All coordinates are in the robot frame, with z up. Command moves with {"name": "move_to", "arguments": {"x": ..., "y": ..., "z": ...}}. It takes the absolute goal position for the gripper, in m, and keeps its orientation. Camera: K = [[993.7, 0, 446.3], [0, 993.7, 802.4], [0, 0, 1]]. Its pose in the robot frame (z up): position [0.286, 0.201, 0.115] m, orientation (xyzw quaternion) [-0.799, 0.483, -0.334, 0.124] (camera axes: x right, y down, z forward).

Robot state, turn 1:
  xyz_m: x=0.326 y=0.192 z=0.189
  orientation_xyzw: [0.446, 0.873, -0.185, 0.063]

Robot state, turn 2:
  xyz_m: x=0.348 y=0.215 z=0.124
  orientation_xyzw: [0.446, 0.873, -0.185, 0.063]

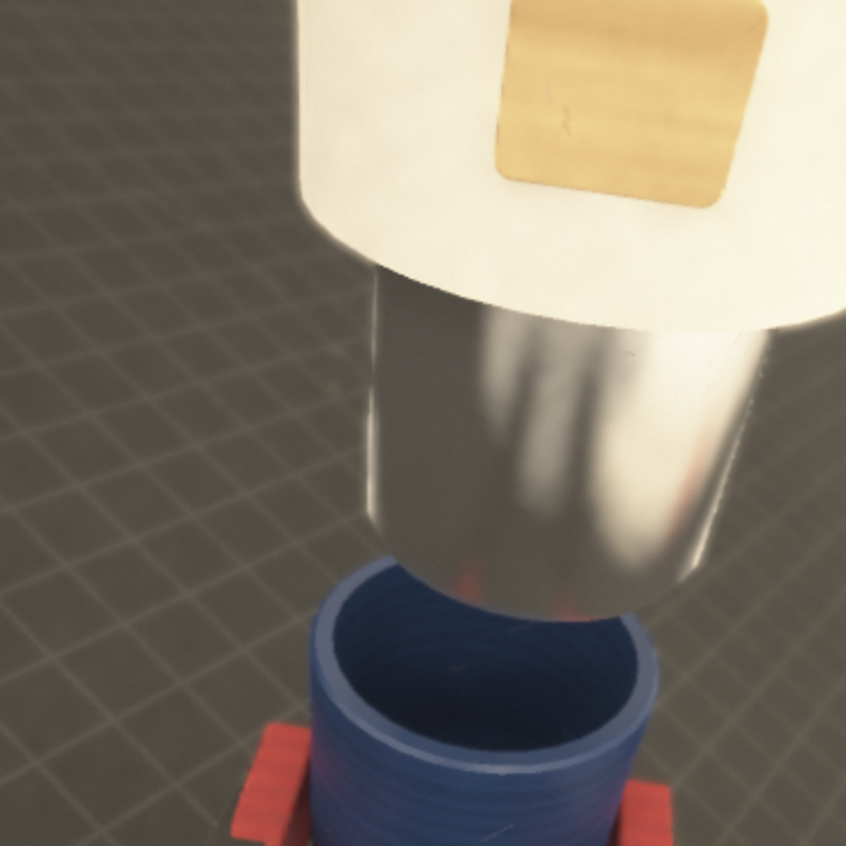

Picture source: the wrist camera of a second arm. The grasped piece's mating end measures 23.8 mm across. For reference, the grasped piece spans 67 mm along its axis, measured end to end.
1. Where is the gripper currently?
x=0.348 y=0.215 z=0.124

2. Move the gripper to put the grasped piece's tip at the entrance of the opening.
{"name": "move_to", "arguments": {"x": 0.347, "y": 0.213, "z": 0.114}}

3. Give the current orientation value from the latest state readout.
[0.446, 0.873, -0.185, 0.063]
